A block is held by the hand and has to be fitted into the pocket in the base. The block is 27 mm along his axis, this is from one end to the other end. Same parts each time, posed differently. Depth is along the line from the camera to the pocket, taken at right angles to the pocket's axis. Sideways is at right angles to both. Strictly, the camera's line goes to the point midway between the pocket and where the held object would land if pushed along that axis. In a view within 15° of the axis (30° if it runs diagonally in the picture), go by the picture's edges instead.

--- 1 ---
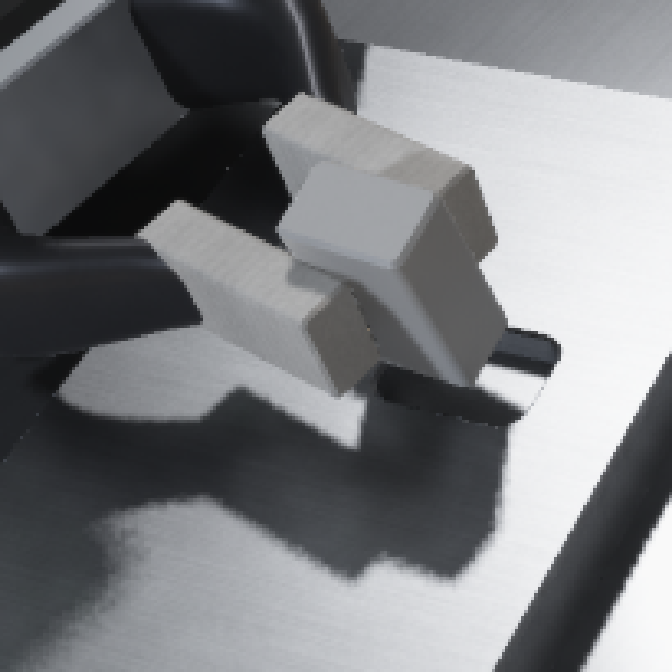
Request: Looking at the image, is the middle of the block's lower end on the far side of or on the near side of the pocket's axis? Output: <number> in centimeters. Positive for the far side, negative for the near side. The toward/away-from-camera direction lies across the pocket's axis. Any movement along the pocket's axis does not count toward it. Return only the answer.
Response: 0.22
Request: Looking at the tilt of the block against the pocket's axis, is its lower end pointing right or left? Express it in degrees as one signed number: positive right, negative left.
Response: 7
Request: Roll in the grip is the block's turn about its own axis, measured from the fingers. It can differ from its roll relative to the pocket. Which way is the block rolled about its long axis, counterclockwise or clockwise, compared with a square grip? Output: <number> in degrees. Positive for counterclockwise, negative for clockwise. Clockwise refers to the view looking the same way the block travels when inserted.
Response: 11
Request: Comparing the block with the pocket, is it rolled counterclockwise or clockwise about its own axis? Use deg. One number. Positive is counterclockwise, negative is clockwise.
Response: -4
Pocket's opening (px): (466, 367)
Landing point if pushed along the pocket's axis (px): (444, 362)

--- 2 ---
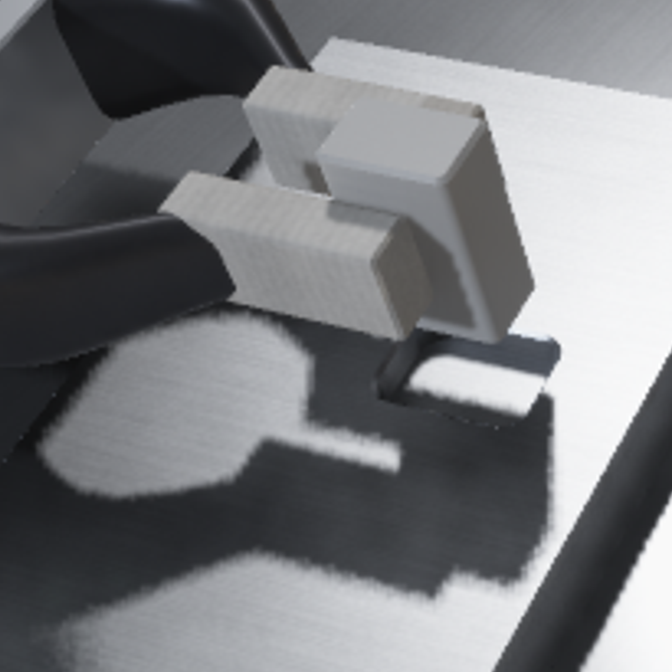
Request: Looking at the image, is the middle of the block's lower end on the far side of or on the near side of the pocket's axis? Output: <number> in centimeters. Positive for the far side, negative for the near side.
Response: 0.02
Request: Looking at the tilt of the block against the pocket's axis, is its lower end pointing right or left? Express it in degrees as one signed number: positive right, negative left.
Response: 0
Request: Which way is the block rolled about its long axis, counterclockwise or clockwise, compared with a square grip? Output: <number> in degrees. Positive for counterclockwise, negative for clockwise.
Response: 0
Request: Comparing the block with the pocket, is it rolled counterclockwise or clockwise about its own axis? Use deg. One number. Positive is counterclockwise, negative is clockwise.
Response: 0
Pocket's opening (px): (466, 367)
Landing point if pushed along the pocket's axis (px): (479, 362)

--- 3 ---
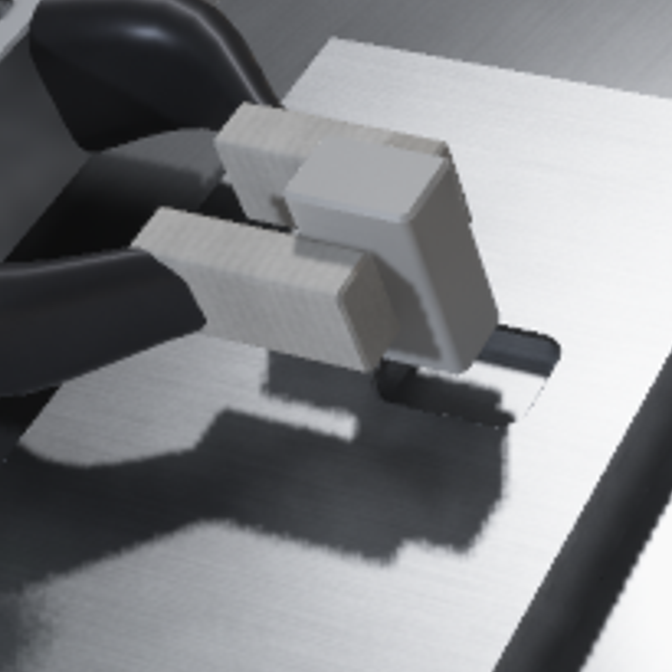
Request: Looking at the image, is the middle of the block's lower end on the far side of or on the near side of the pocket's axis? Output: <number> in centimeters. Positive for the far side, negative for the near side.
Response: 0.30
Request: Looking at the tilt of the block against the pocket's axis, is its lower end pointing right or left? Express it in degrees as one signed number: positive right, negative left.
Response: 0
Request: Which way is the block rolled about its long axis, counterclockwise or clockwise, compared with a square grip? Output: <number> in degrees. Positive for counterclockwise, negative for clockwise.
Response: 0
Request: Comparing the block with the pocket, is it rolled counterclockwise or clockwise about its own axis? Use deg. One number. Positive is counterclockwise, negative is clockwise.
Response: 0
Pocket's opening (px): (466, 367)
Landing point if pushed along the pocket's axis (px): (435, 360)

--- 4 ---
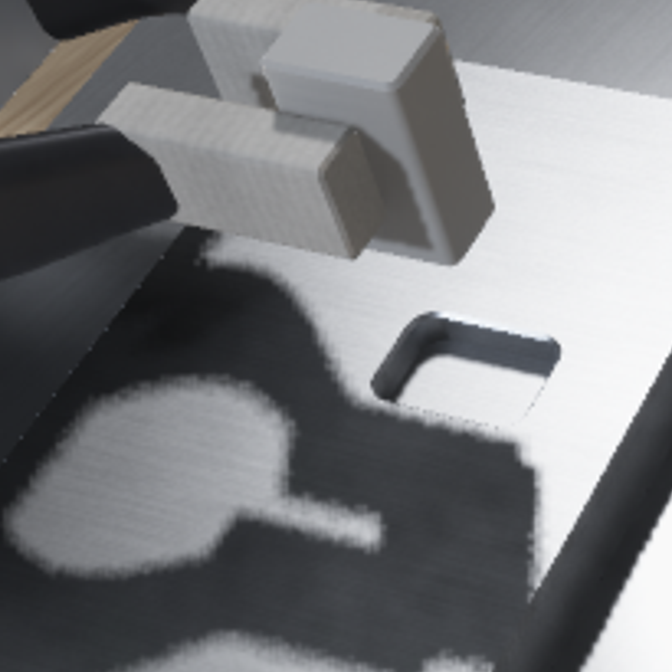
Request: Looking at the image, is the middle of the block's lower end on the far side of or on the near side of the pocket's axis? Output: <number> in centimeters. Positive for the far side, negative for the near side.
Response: 0.00
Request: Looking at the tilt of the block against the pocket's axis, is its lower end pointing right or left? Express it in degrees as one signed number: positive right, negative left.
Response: 0
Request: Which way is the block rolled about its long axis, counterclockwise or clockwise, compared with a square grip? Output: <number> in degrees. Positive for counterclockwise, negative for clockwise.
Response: 0
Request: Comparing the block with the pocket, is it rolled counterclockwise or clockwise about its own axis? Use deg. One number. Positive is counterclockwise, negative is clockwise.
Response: 0
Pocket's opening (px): (466, 367)
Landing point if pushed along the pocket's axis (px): (466, 367)
